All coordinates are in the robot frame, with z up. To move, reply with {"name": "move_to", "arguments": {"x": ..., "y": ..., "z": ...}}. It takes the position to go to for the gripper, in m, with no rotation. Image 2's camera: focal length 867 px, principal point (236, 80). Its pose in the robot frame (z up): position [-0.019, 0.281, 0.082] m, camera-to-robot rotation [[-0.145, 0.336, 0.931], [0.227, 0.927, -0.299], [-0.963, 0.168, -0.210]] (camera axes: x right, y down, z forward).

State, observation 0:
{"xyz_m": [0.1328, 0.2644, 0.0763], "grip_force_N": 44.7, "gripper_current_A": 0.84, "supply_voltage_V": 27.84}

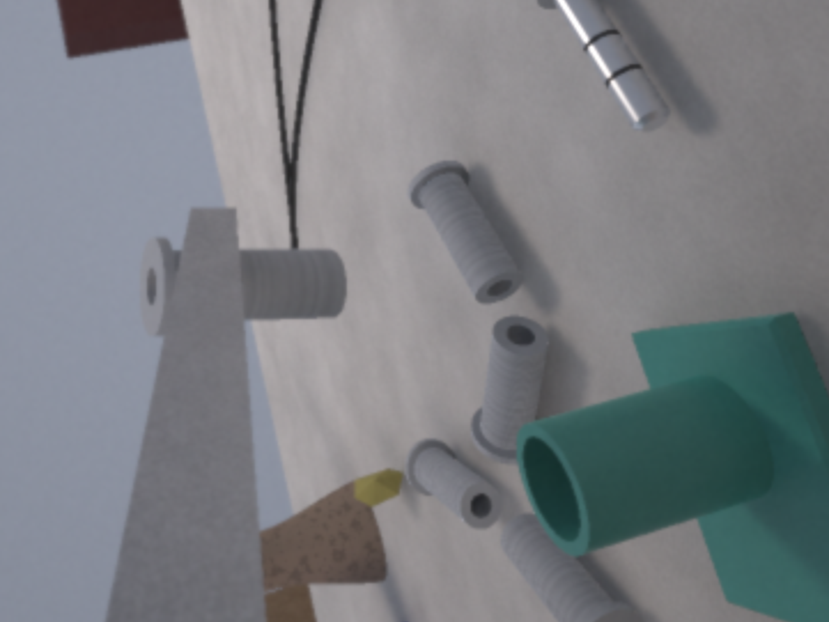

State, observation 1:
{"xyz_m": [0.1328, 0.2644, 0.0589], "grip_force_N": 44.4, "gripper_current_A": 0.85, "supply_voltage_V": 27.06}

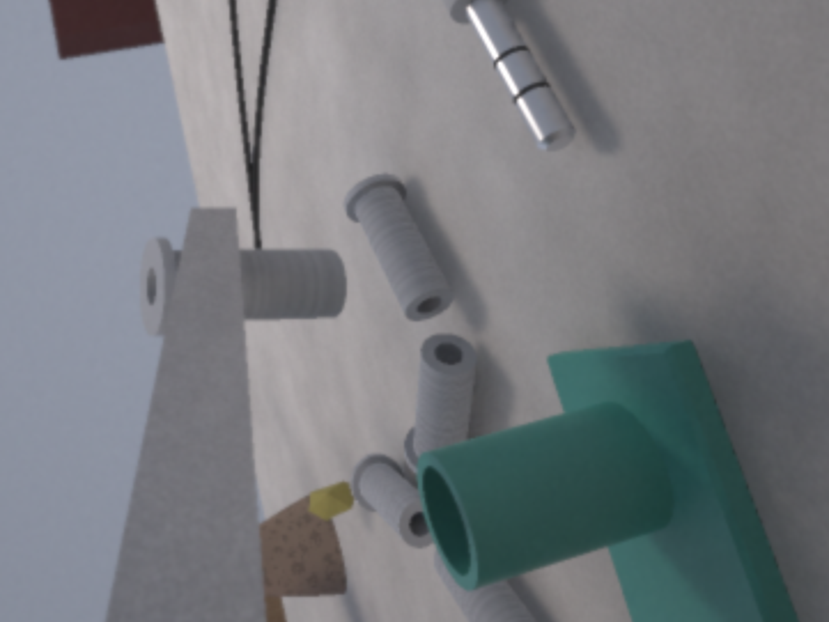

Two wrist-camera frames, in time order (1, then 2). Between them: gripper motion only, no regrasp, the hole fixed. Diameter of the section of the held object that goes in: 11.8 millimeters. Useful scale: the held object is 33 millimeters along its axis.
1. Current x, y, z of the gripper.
[0.1328, 0.2644, 0.0589]
